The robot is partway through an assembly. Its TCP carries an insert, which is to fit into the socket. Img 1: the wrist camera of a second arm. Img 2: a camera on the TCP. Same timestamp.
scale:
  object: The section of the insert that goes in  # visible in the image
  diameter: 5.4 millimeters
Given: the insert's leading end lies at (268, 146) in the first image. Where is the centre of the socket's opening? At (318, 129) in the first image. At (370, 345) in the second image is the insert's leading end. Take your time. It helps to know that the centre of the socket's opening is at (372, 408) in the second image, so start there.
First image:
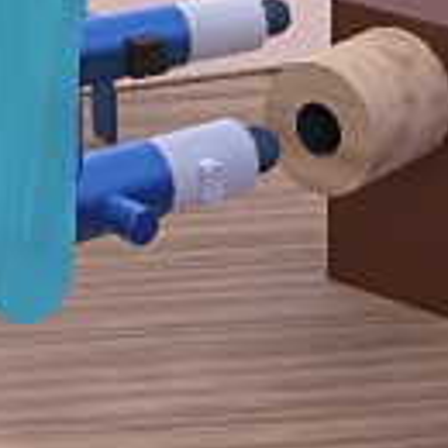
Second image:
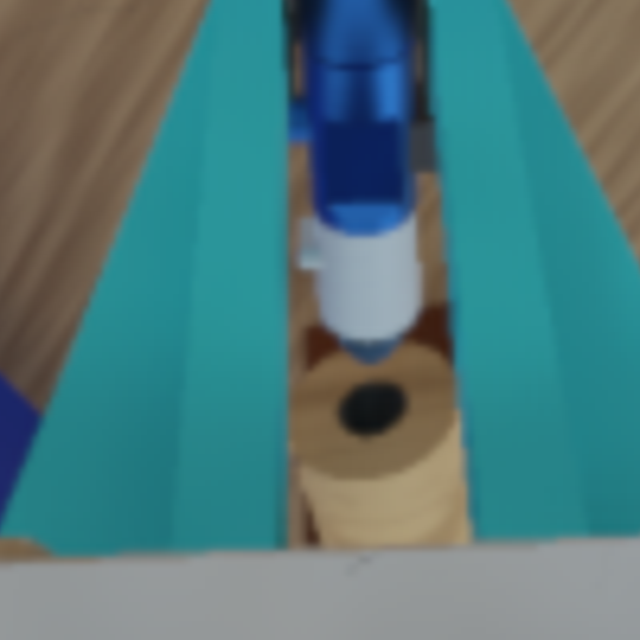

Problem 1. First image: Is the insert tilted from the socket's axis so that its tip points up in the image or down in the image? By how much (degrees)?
down, 8°
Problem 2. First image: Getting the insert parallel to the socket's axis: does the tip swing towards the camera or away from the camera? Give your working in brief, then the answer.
Tip at (268, 146)
20 mm back along its center line: (122, 187)
If it were straight, that would be at (147, 203)
The difference has a component of 17.8 px away from the camera
At about 6.67 px/mm, that's 17.8 / 6.67 = 2.7 mm
Its back end leans asin(2.7 / 20) = 8° that way, so its tip points towards the camera
Answer: away
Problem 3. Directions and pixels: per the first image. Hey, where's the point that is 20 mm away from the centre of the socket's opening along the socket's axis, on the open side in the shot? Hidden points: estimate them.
(201, 185)
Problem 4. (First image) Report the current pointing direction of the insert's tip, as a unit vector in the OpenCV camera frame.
[0.80, -0.25, 0.55]
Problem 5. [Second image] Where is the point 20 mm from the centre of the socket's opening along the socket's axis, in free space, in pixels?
(319, 233)
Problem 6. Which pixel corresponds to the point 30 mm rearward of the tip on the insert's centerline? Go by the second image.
(358, 65)
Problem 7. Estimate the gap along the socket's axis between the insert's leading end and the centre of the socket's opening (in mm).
7.0 mm
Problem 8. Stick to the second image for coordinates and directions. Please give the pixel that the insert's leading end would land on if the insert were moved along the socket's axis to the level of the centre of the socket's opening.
(387, 404)
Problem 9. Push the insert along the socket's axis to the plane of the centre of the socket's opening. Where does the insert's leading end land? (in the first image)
(308, 127)
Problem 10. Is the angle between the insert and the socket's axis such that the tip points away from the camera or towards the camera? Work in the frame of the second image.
away
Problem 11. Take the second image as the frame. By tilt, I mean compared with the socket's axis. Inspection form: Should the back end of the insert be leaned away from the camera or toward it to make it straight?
The back end should be leaned 4° away from the camera.
